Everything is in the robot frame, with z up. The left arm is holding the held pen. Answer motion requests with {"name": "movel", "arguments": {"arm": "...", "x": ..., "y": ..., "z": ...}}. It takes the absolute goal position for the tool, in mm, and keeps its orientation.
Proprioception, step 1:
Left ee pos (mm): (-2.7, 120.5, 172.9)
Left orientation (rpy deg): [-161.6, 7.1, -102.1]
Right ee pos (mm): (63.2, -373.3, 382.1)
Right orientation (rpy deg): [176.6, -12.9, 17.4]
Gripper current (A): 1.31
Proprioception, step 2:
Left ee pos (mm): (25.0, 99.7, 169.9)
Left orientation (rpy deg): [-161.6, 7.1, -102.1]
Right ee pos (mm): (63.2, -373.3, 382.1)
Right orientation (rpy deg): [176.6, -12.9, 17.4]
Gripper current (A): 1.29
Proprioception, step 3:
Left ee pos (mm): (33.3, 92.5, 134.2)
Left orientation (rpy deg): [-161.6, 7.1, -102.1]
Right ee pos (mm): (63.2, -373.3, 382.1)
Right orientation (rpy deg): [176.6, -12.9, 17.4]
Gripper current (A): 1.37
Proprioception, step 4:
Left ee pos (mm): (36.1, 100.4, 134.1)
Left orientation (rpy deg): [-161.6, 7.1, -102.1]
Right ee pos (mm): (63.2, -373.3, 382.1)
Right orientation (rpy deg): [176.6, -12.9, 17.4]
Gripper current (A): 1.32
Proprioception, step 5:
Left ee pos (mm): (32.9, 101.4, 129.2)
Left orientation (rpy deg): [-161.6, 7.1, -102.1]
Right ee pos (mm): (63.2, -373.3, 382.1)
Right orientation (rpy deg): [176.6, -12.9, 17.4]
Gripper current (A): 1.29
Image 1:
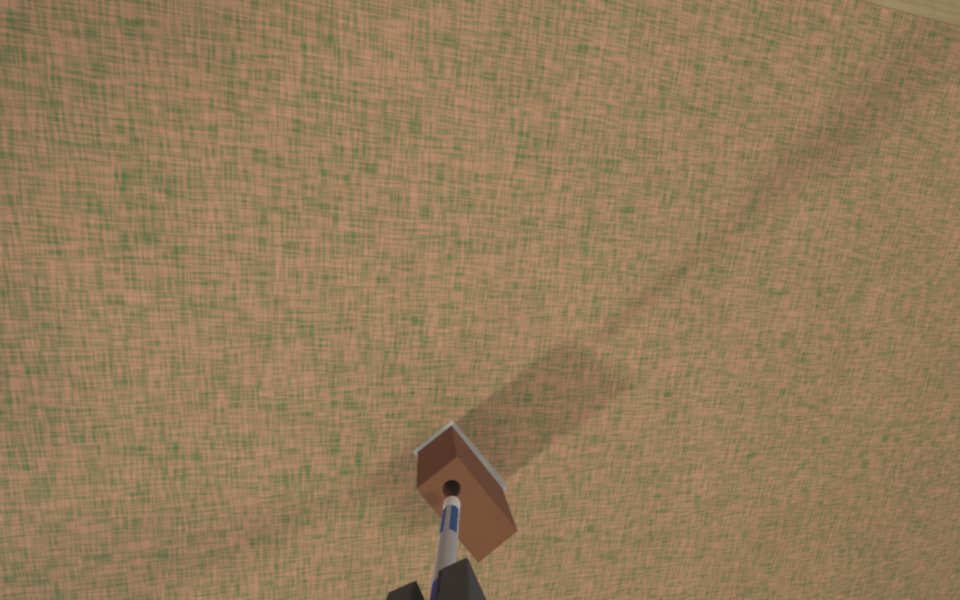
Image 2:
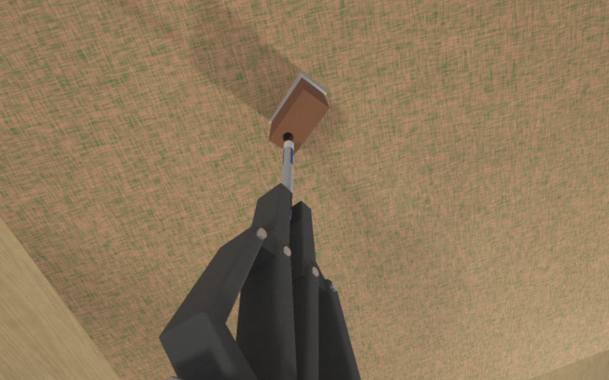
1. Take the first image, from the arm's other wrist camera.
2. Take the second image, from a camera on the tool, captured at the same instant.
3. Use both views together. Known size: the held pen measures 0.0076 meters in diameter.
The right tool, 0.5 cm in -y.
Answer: {"name": "movel", "arguments": {"arm": "right", "x": 63.2, "y": -378.3, "z": 382.1}}

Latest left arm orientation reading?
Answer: [-161.6, 7.1, -102.1]

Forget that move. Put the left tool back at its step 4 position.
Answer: {"name": "movel", "arguments": {"arm": "left", "x": 36.1, "y": 100.4, "z": 134.1}}
